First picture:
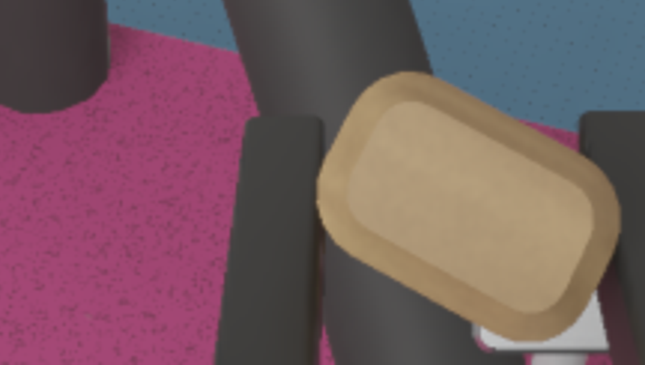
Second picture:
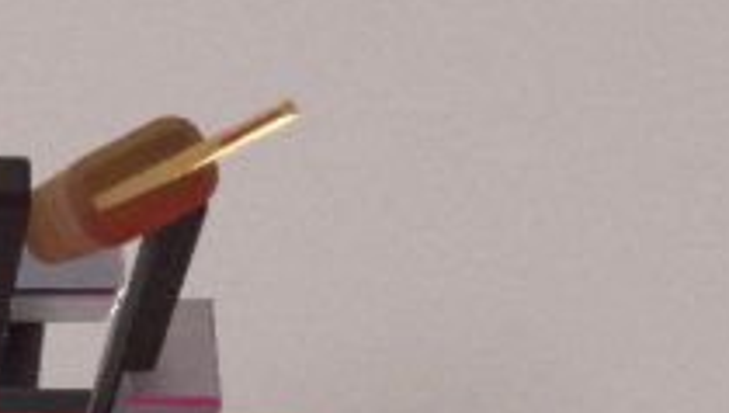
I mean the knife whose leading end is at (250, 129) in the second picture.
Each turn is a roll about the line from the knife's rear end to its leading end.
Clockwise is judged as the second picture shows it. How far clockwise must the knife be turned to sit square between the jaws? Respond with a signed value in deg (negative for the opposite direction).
29
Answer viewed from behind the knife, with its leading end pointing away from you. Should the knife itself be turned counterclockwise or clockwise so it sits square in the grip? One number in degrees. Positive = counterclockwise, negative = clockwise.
29
